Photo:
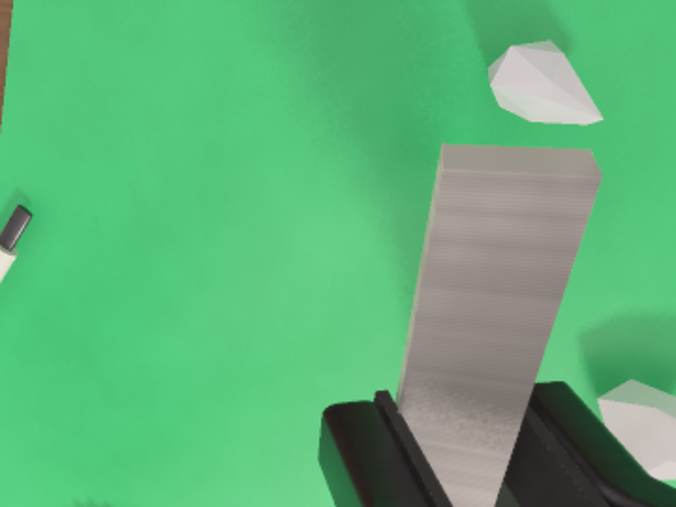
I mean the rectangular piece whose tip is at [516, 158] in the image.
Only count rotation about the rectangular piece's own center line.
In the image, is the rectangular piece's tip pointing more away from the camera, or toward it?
Toward
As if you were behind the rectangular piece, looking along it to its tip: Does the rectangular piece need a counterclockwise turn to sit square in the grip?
No
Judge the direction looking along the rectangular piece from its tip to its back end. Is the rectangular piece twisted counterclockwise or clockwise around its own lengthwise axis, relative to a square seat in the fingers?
Clockwise
